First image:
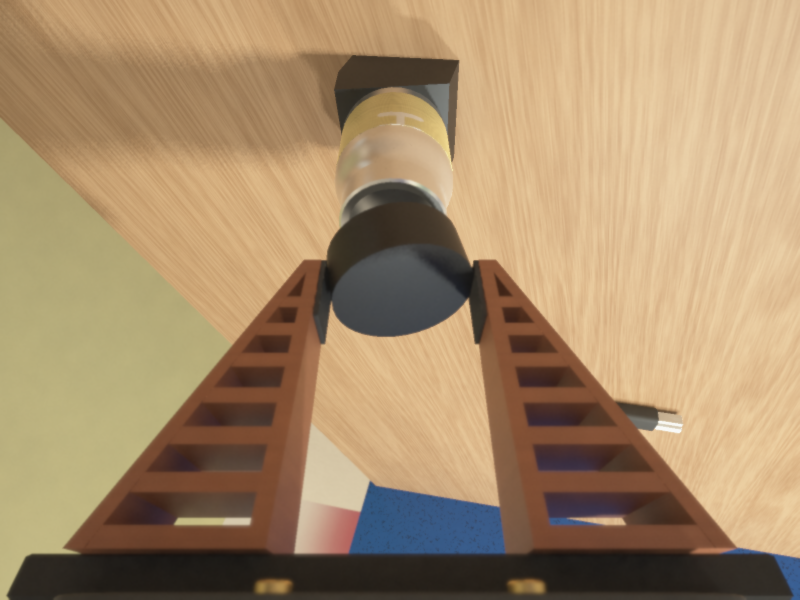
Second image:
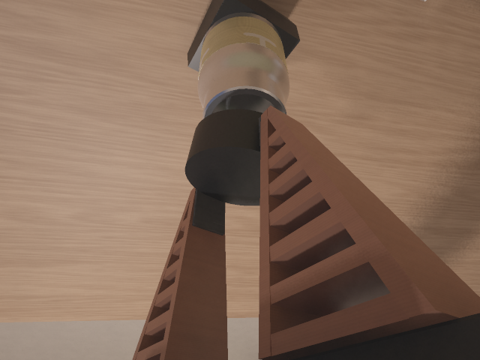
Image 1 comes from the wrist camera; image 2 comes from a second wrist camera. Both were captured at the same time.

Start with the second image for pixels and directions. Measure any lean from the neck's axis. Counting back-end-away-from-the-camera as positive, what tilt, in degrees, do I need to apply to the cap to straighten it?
-7 degrees

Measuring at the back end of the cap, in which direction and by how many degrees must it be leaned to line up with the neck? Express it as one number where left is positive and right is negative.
-9°

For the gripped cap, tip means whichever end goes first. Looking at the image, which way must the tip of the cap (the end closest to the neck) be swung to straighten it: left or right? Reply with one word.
left
